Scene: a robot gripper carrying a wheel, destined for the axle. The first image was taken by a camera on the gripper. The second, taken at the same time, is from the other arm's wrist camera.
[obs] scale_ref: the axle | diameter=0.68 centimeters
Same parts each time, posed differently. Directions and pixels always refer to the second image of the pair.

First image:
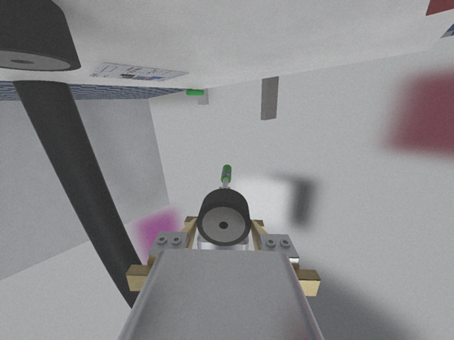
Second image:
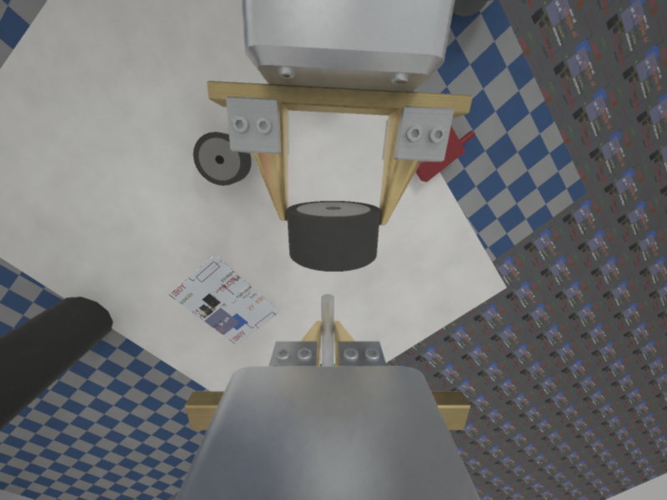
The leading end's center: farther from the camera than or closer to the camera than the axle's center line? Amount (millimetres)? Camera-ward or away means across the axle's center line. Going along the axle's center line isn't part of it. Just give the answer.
farther, 3.6 mm
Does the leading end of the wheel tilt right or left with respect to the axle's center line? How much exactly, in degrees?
0°
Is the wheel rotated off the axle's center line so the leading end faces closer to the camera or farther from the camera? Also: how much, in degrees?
0°
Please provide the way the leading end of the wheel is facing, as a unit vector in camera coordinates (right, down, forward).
[0.00, 0.94, 0.35]

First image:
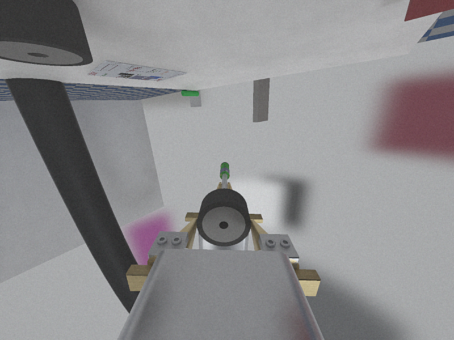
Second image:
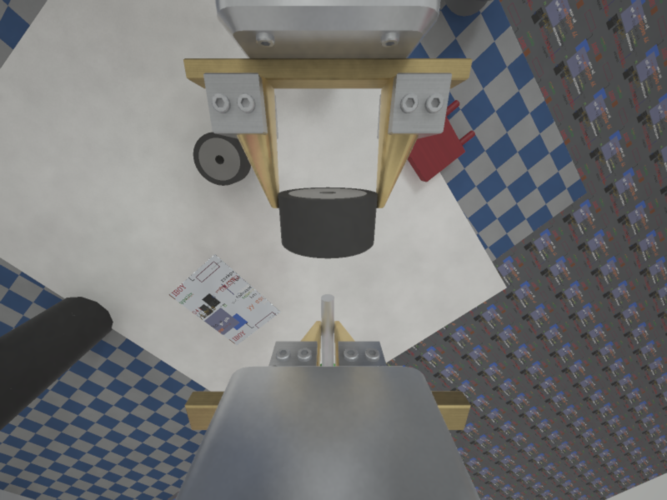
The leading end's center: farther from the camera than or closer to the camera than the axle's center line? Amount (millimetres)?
0.0 mm
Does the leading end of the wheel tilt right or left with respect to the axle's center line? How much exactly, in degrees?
0°
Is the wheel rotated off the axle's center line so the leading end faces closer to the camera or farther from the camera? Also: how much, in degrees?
0°
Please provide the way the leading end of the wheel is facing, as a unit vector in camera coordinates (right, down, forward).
[0.00, 0.94, 0.35]
